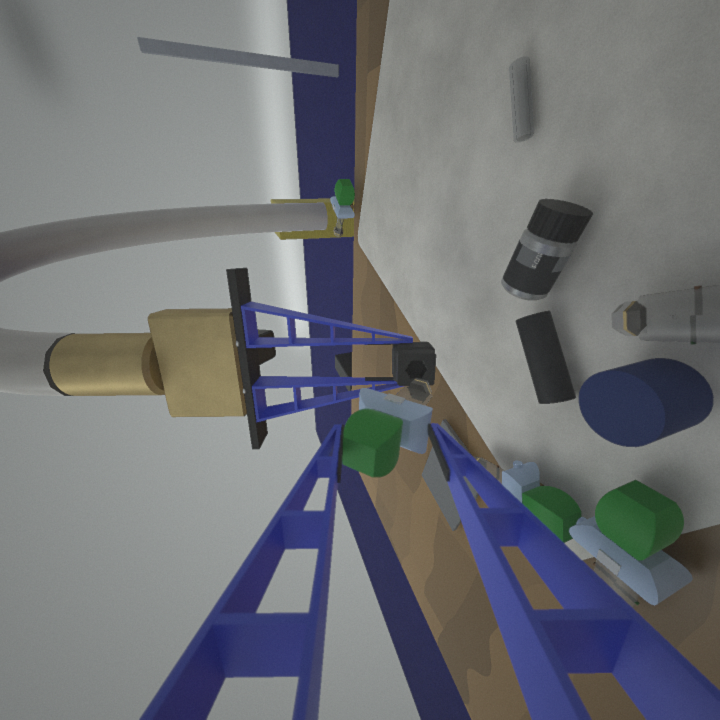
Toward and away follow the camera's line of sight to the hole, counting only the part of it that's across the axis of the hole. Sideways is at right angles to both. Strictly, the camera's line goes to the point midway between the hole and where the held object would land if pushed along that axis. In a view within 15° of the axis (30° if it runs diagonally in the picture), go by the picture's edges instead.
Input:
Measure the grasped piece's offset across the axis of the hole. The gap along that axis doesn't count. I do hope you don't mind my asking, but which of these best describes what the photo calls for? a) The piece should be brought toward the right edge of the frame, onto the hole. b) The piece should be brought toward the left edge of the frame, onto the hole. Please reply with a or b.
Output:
a

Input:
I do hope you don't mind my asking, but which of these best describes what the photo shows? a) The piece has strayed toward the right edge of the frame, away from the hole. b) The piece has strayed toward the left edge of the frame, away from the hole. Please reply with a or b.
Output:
b

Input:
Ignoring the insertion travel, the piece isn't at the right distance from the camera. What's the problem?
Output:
It's too far from the camera.

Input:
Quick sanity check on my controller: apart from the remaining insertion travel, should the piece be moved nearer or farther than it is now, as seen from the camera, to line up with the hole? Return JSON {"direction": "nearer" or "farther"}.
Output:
{"direction": "nearer"}

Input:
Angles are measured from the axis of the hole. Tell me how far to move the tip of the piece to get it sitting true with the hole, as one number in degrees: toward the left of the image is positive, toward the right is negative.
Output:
27°

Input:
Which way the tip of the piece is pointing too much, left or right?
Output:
It points too much to the right.

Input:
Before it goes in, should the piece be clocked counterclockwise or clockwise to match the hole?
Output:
counterclockwise
